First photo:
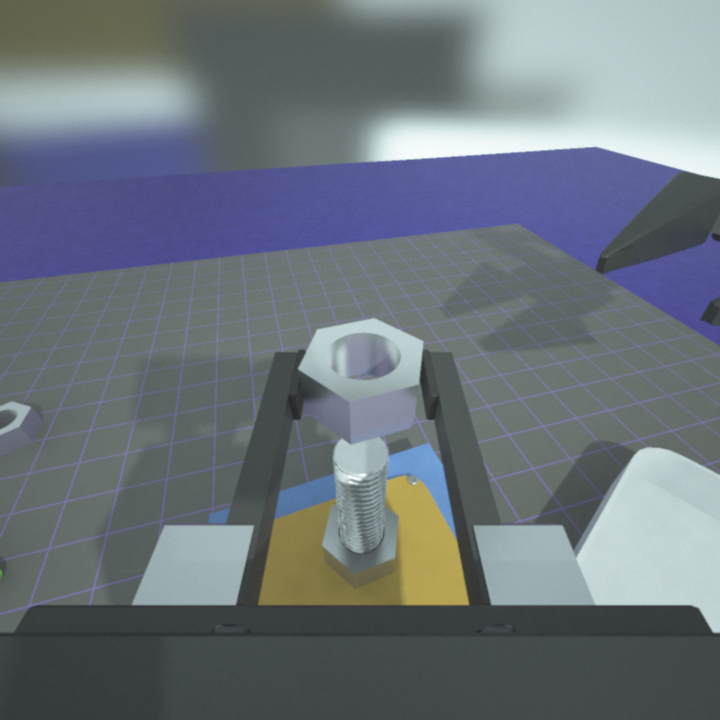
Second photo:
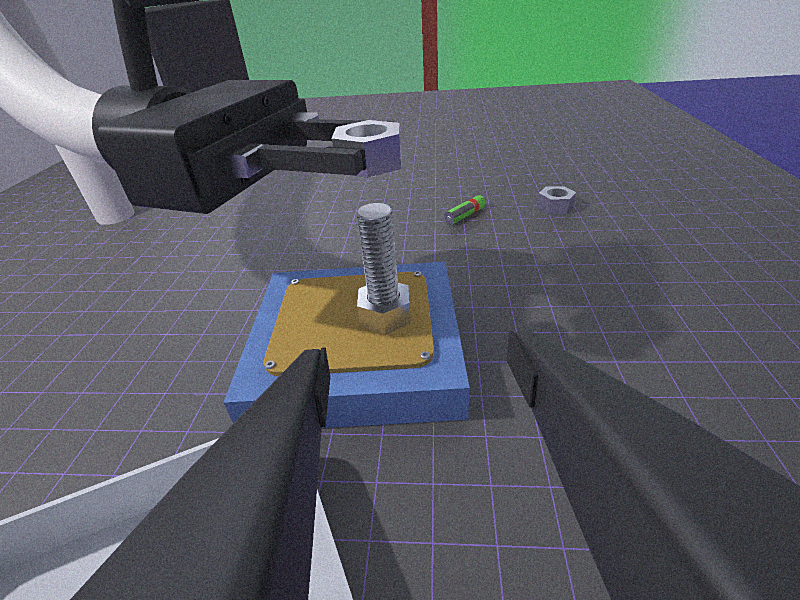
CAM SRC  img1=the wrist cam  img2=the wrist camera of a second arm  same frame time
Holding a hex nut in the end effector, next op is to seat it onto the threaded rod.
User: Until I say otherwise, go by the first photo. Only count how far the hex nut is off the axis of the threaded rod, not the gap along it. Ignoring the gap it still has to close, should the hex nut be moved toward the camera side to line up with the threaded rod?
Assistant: Yes
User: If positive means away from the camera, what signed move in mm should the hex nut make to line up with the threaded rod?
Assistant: -1.1 mm
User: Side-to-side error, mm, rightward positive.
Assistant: 0.9 mm
